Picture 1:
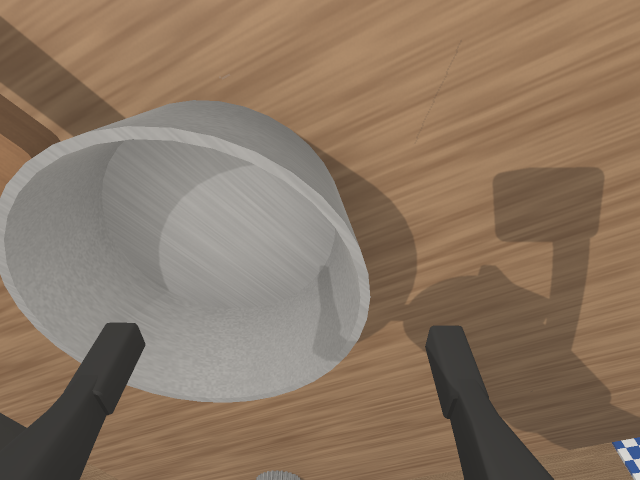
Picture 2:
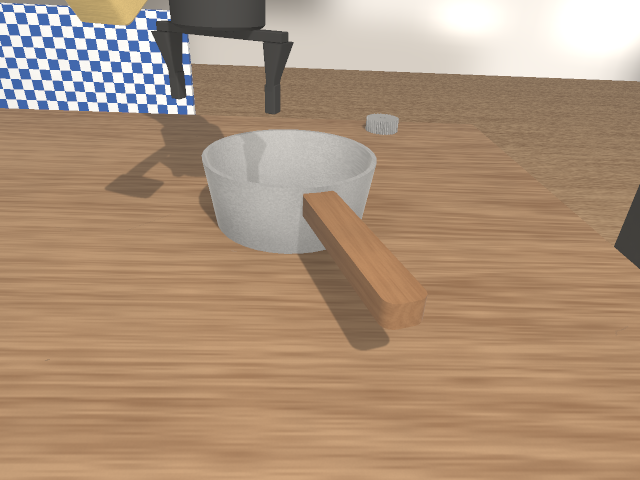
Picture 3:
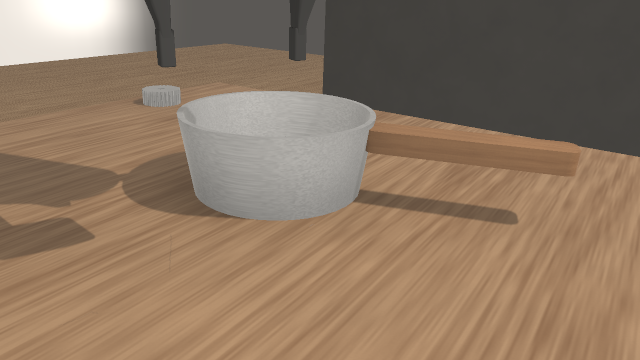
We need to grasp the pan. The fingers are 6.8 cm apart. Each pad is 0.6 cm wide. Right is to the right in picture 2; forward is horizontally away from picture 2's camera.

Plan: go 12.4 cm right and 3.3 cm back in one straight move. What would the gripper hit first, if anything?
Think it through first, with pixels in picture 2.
Path of the gripper's tip: (224, 104) to (412, 125)
Height above the table: 8.8 cm to 8.8 cm
Nothing is in the way.
Answer: Nothing
